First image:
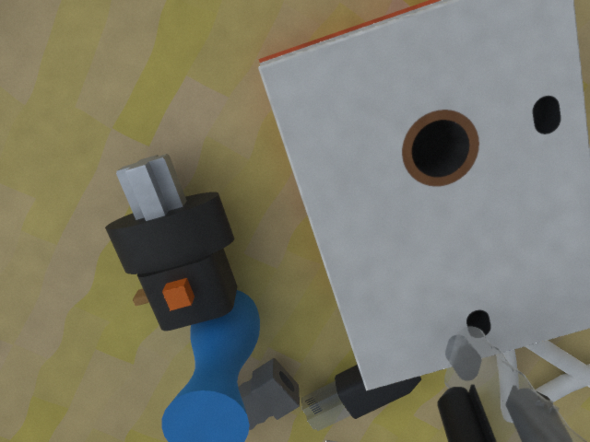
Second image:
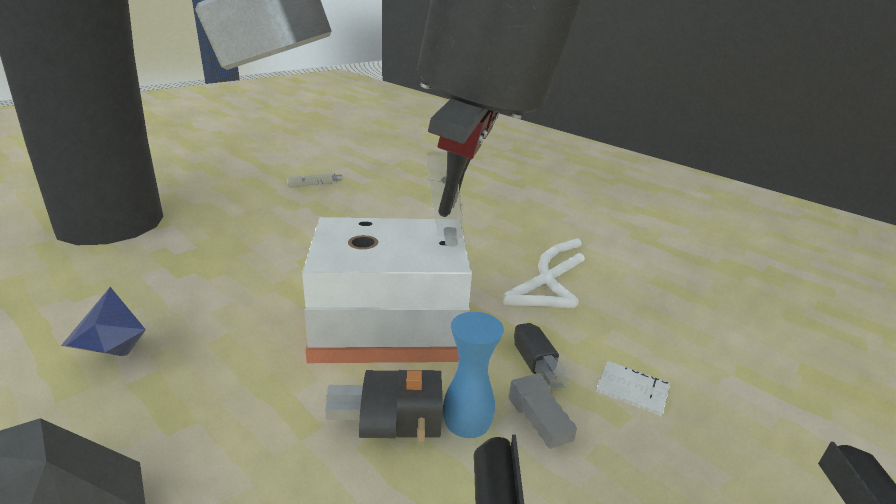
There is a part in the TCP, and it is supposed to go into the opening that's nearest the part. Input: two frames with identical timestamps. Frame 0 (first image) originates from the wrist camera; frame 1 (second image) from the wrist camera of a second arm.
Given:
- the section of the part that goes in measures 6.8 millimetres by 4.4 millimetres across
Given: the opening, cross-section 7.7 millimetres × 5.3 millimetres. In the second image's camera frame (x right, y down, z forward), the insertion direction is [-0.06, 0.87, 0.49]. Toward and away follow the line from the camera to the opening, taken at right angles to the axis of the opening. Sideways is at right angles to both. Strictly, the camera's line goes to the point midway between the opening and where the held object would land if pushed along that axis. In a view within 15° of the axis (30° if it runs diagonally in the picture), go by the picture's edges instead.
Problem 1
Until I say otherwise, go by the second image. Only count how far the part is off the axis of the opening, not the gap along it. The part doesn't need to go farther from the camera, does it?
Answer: Yes, it does.
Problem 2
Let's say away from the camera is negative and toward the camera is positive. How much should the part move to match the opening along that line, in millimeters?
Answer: -6.8 mm
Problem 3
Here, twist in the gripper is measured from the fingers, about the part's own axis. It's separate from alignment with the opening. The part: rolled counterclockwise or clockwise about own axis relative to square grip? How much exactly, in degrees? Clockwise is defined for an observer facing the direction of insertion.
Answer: clockwise, 10°
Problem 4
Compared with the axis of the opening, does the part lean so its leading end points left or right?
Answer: right
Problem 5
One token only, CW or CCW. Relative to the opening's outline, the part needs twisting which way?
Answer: CCW
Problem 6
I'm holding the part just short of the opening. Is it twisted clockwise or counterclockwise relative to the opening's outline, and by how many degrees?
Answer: Clockwise, 30 degrees.
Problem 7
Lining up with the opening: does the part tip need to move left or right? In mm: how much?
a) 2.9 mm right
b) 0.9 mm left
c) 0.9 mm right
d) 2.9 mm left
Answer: d
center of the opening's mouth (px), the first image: (478, 324)
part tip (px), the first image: (455, 347)
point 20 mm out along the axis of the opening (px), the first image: (520, 381)
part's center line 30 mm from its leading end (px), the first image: (517, 428)
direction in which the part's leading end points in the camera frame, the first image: [0.00, -0.18, 0.98]
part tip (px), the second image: (451, 244)
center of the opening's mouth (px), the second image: (446, 243)
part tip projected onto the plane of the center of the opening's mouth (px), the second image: (451, 249)
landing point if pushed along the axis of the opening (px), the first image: (450, 339)
